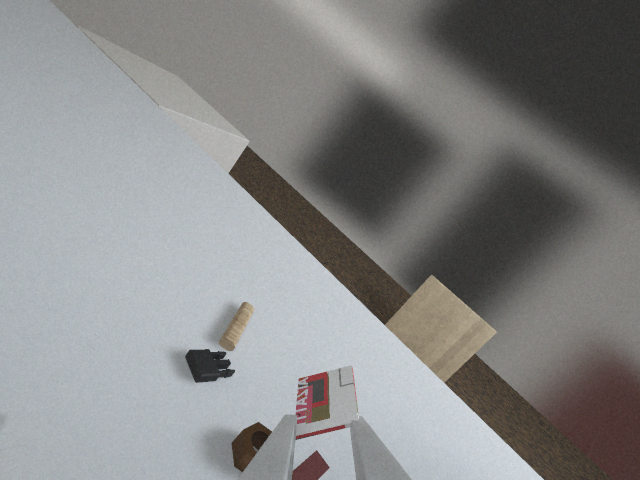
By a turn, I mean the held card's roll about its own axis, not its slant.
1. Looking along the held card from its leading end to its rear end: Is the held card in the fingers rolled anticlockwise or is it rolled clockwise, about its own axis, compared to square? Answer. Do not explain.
clockwise
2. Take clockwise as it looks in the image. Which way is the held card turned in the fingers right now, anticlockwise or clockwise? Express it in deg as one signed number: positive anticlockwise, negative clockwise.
+18
